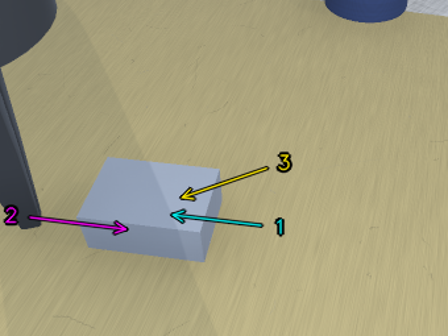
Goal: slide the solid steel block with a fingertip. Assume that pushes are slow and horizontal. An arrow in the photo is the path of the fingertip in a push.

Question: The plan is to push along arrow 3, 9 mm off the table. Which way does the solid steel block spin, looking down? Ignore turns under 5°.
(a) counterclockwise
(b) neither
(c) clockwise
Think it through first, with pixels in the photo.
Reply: The push goes from (267, 168) to (182, 197).
In the photo, it goes mostly left.
The center of mass is at (154, 208).
The push's line passes through the center of mass.
Pushing left, through the center of mass, slides it with almost no turn.
Answer: b
